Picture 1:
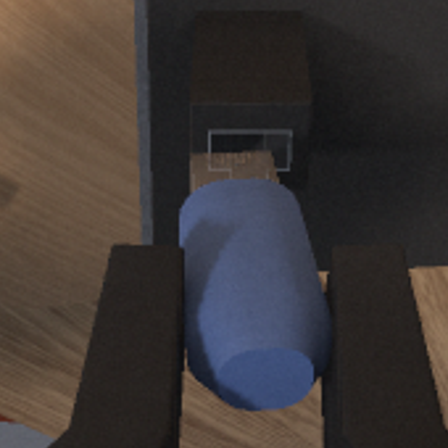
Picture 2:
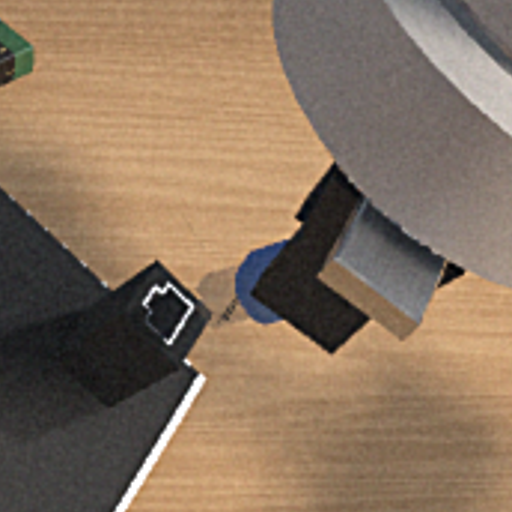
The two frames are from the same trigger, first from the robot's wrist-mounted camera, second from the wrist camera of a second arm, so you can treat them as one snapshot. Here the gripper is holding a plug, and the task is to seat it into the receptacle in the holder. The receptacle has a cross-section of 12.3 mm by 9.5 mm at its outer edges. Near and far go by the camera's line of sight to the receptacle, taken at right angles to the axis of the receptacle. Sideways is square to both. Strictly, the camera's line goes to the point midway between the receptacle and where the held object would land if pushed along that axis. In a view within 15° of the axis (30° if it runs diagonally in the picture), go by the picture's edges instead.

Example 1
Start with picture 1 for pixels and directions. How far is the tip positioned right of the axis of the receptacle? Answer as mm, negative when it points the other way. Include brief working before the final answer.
Tip at [230, 171], receptacle at [249, 151]
Gap along the axis ≈ 10.8 mm
Pushed straight in, it lands at [231, 130]
Its miss has a component of 18.3 px left
Scale that way ≈ 6.41 px/mm
Offset = 18.3 / 6.41 = 2.9 mm
=> -2.9
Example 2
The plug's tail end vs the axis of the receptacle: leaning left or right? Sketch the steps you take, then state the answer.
Tip at [230, 171]
30 mm back along its center line: [249, 283]
If it were straight, that would be at [228, 312]
The difference has a component of 20.8 px right
At about 8.34 px/mm, that's 20.8 / 8.34 = 2.5 mm
Its tail end leans asin(2.5 / 30) = 5° that way, so its tip points left
=> right
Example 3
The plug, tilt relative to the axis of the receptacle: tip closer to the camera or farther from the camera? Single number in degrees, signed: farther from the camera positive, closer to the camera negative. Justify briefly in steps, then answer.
If it were straight, the plug would be seen about 37° from end-on
It's seen about 28° from end-on
Its tail end leans 37 - 28 = 9° closer to the camera, so its tip points farther from the camera
=> 9
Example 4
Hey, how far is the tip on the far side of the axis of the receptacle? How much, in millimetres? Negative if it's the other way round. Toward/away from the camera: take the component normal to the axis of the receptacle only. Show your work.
Picture 1: tip at [230, 171], receptacle at [249, 151]
Picture 2: tip at [214, 300], receptacle at [168, 313]
Let g be the gap along the axis, d the offset away from picture 1's camera, and s the offset to the right in picture 1
s ≈ -2.8 mm
In picture 1 it looks 3.0 mm out along the axis: 0.59 g + 0.81 d + 0.01 s = 3.0
In picture 2 it looks 10.2 mm out along the axis: 0.66 g - 0.26 d - 0.71 s = 10.2
Solving: g = 10.8 mm, d = -4.1 mm
=> -4.1
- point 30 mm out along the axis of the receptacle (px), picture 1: [251, 278]
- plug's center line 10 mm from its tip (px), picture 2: [245, 291]
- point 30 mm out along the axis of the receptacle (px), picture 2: [249, 263]
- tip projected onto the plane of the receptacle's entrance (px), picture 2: [187, 317]
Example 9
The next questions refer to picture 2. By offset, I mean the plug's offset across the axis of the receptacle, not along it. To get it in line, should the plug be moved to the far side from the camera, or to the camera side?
To the camera side, 4.1 mm.
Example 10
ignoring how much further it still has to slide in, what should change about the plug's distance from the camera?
make it closer
